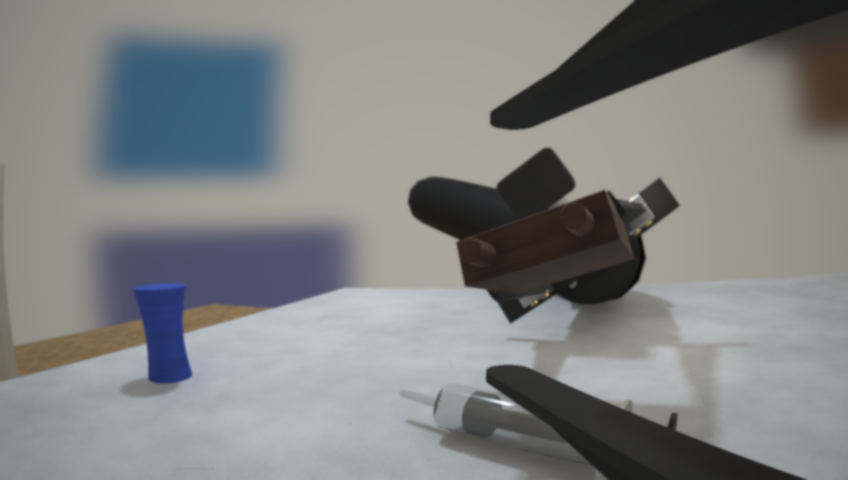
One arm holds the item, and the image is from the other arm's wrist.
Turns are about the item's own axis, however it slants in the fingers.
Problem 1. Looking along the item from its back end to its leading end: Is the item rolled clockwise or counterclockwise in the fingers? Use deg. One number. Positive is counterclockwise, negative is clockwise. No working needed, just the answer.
+18
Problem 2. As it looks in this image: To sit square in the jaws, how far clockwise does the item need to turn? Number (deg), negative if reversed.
-18
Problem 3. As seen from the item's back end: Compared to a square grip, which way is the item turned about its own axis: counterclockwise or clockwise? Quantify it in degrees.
Counterclockwise, 18°
